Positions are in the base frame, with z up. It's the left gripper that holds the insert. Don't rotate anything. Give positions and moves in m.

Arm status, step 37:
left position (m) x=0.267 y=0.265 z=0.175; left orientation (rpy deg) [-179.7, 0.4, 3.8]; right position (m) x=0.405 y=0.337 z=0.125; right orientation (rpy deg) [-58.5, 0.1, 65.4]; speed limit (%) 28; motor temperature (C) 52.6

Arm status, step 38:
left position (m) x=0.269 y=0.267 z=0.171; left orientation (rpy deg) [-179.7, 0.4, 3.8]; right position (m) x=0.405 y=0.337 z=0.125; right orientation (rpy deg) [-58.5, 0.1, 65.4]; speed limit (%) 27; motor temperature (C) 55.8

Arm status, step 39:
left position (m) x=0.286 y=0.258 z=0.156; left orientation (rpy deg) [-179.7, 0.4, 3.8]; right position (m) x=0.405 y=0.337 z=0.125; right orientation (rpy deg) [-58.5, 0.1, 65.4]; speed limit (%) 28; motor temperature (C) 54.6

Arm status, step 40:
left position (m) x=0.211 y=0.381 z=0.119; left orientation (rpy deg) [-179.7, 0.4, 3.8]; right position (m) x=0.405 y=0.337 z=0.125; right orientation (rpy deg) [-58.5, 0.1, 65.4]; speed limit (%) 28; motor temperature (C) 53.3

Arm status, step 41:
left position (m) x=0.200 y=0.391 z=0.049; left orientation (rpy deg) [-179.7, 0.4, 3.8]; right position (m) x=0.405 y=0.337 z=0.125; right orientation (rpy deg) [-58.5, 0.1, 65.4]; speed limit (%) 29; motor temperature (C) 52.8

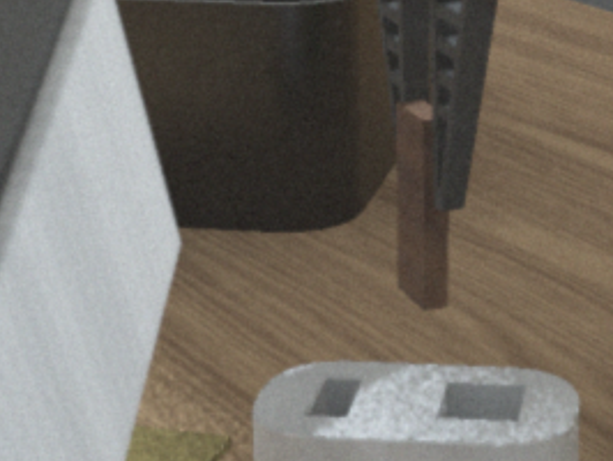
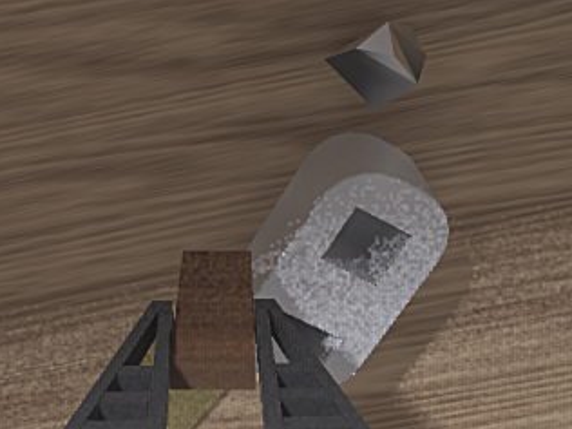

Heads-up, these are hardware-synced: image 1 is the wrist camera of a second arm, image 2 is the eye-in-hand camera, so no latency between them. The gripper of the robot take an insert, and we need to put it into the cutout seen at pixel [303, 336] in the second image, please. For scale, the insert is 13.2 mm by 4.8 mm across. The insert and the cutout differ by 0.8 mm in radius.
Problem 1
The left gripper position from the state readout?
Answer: x=0.200 y=0.391 z=0.049
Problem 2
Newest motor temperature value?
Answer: 52.8 C
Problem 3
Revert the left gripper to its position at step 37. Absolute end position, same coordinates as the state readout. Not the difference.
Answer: x=0.267 y=0.265 z=0.175
